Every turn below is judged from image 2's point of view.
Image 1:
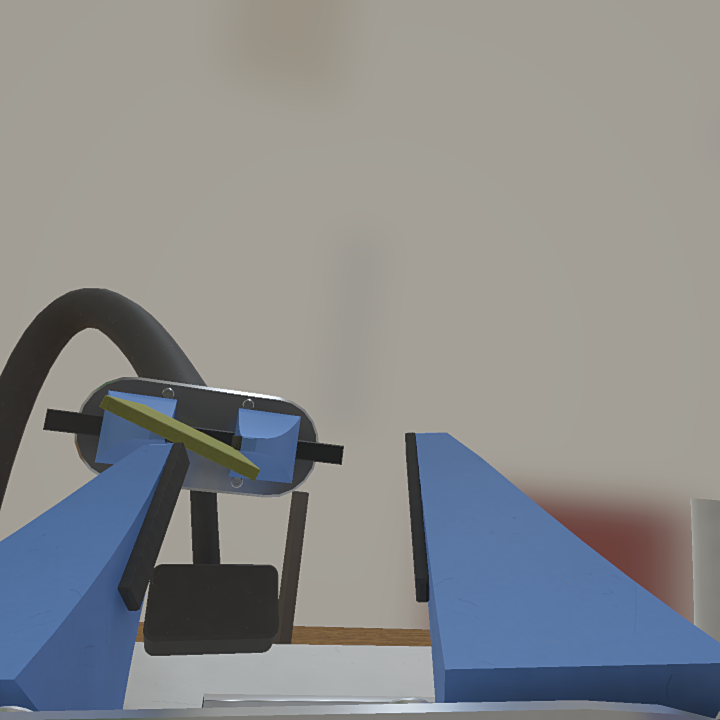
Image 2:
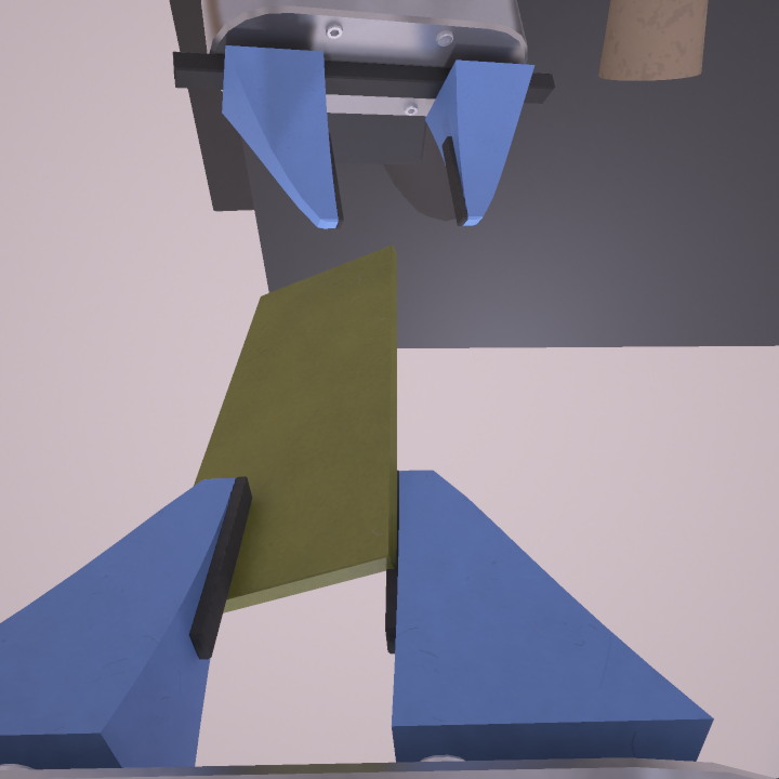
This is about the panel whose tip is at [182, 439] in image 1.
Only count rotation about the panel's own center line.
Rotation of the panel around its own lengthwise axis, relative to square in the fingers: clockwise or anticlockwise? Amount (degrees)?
anticlockwise, 19.0°

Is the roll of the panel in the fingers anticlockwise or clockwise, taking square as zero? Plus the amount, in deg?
anticlockwise, 19.0°
